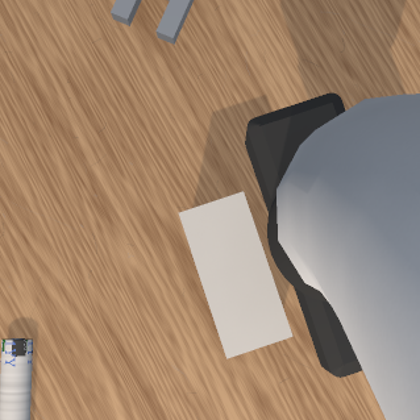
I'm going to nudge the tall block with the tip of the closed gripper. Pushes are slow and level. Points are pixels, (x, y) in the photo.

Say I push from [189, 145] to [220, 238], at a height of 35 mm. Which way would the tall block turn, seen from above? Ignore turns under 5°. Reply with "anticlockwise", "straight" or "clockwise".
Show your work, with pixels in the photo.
In the photo, it goes mostly down.
The center of mass is at [234, 277].
The push's line passes through the center of mass.
Pushing down, through the center of mass, slides it with almost no turn.
Answer: straight
